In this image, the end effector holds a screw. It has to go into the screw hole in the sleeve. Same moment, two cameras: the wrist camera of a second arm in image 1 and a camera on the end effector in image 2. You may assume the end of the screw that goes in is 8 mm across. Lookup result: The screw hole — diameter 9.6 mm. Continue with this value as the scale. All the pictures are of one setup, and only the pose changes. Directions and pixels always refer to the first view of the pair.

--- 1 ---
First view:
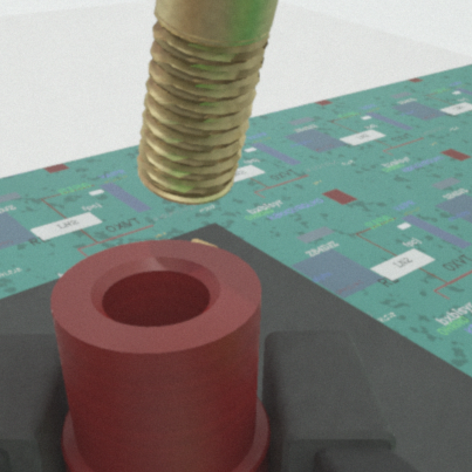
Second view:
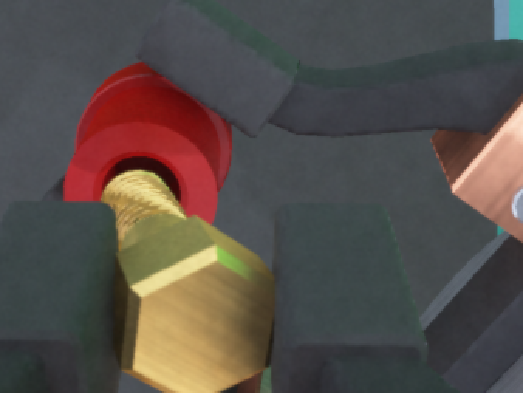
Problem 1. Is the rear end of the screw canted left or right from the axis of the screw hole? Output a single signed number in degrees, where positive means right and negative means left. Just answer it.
9.6

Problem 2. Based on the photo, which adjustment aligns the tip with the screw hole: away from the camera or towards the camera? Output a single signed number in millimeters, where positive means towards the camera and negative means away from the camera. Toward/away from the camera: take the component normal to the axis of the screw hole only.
1.1

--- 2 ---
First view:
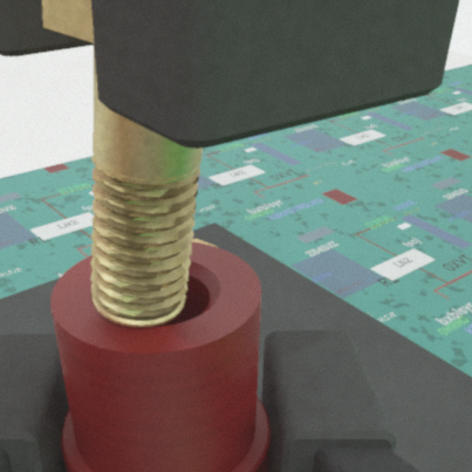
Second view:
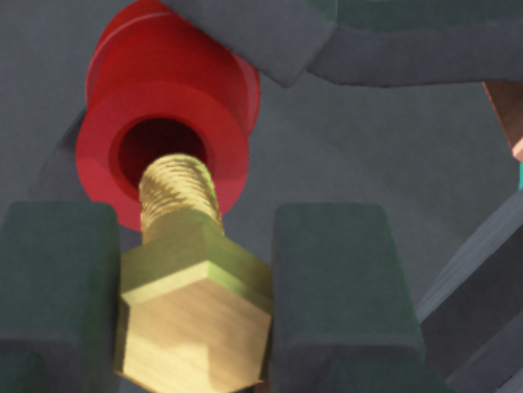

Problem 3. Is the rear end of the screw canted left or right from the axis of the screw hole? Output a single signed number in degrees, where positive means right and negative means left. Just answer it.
7.0

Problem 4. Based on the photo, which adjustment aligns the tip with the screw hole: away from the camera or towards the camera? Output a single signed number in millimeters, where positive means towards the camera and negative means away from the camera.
-2.5
